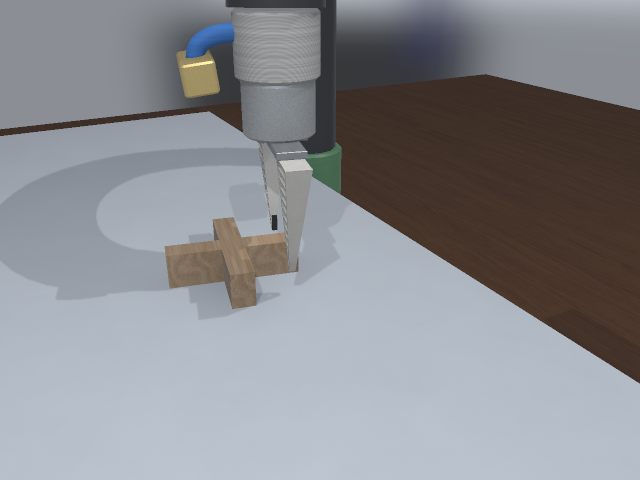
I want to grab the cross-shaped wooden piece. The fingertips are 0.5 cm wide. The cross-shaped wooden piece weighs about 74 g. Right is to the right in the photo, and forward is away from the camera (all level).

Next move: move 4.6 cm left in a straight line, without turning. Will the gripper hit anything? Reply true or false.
true
